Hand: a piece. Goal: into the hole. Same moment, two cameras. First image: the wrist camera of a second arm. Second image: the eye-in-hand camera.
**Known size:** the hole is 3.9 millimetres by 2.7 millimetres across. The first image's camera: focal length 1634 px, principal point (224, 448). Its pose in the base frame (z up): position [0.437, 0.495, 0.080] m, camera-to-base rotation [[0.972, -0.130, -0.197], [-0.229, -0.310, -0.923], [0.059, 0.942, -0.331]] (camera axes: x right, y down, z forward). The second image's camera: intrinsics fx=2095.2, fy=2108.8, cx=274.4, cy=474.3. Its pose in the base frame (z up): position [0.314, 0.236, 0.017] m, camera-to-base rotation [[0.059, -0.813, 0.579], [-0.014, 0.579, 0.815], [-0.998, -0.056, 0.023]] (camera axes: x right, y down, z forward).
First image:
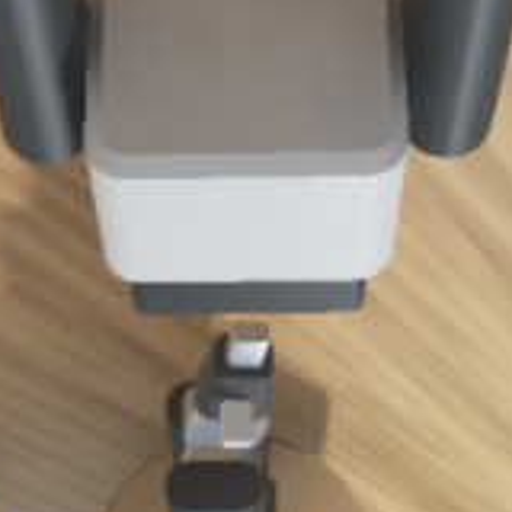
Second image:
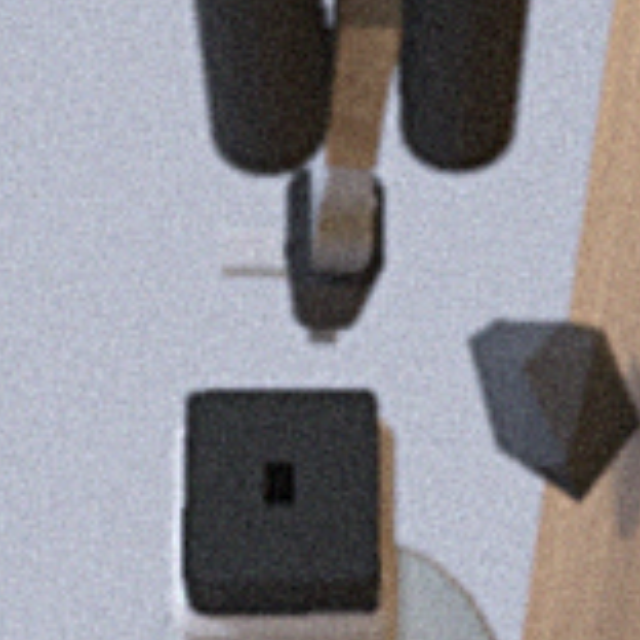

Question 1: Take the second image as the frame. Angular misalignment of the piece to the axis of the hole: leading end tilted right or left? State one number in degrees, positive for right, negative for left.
-4
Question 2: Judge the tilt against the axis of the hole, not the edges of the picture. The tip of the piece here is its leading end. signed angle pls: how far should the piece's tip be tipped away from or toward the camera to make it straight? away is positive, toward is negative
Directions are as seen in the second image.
-7°
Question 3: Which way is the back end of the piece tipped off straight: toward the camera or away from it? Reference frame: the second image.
The back end is tipped toward the camera.
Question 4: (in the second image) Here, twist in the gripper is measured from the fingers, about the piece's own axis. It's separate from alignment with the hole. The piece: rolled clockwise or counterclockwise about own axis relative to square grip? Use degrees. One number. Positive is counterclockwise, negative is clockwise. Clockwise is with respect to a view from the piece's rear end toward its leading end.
0
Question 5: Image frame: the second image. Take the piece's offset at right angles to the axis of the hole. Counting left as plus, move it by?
4.2 mm
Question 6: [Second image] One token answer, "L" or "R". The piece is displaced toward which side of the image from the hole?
R
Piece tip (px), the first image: (251, 331)
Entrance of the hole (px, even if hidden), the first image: (247, 221)
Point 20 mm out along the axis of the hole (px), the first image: (248, 331)
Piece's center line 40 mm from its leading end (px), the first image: (212, 455)
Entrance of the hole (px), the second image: (280, 482)
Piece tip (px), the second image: (321, 323)
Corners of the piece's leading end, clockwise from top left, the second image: (306, 299), (337, 300), (337, 346), (305, 345)
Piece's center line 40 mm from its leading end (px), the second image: (358, 59)
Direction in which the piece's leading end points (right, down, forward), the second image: [-0.03, 0.28, 0.96]
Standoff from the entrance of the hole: 28.5 mm
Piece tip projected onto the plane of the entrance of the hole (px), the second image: (329, 479)
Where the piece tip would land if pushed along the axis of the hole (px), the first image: (250, 176)
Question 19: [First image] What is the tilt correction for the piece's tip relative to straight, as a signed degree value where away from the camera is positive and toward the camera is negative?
+4°
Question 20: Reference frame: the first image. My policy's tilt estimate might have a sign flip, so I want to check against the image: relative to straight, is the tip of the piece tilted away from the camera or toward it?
The tip is tilted toward the camera.
